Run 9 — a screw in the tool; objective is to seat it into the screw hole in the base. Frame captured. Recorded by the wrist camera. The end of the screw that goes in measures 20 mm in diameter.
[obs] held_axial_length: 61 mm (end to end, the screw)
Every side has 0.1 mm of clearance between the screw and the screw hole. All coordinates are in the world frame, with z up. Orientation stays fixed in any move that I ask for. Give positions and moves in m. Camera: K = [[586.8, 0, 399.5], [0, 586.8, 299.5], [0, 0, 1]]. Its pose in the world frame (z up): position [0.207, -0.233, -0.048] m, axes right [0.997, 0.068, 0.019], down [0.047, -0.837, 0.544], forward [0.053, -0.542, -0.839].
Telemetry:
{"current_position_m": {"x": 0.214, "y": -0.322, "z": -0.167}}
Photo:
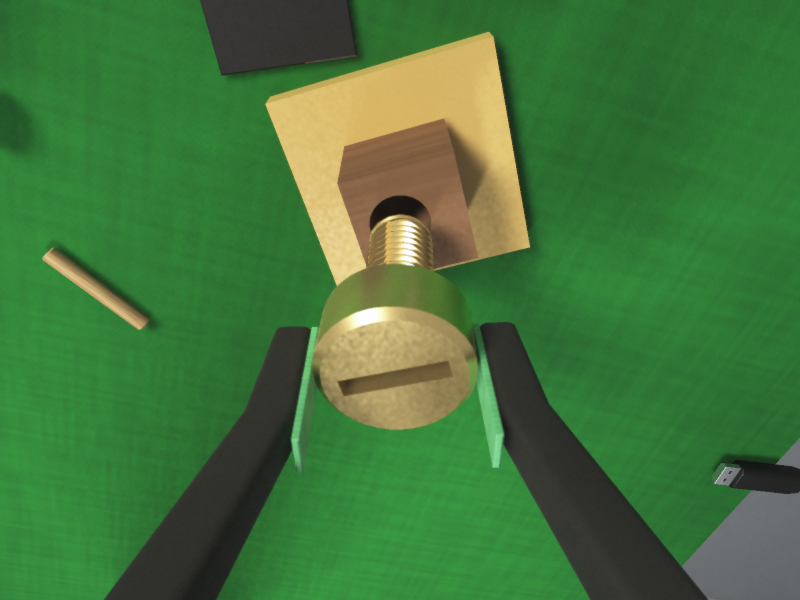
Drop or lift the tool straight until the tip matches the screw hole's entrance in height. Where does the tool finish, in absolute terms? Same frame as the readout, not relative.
{"x": 0.214, "y": -0.322, "z": -0.179}
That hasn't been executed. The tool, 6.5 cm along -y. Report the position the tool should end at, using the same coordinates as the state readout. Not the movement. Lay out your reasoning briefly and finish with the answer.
Now at {"x": 0.214, "y": -0.322, "z": -0.167}
Move by {"x": 0.000, "y": -0.065, "z": 0.000}
x: 0.214 + 0.000 = 0.214
y: -0.322 - 0.065 = -0.387
z: -0.167 + 0.000 = -0.167
So: {"x": 0.214, "y": -0.387, "z": -0.167}
